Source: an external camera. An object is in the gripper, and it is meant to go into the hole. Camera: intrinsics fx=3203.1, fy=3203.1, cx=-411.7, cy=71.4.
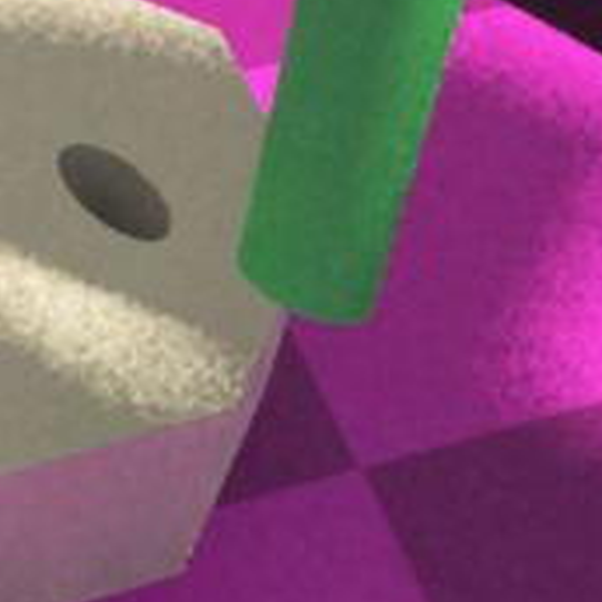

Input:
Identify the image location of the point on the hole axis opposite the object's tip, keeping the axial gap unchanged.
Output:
[128, 135]
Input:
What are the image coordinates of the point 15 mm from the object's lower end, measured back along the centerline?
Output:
[340, 143]
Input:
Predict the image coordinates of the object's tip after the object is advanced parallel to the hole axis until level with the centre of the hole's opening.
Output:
[286, 337]
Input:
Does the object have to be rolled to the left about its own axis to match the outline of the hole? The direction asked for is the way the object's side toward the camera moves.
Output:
yes
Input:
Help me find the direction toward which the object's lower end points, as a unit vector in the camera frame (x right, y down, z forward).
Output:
[0.04, 0.59, 0.81]
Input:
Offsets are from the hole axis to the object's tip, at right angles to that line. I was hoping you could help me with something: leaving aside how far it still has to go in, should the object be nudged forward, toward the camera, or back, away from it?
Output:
back
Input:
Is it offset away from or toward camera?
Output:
Toward
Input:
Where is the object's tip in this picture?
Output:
[304, 282]
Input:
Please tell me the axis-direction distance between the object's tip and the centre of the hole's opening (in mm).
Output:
6.4
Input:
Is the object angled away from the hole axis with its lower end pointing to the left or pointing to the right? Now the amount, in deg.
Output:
2 degrees right
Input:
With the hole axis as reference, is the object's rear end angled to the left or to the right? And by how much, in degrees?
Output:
2 degrees left
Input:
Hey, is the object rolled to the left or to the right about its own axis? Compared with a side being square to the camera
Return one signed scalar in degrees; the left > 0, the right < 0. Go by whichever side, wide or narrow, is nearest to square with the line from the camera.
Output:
13
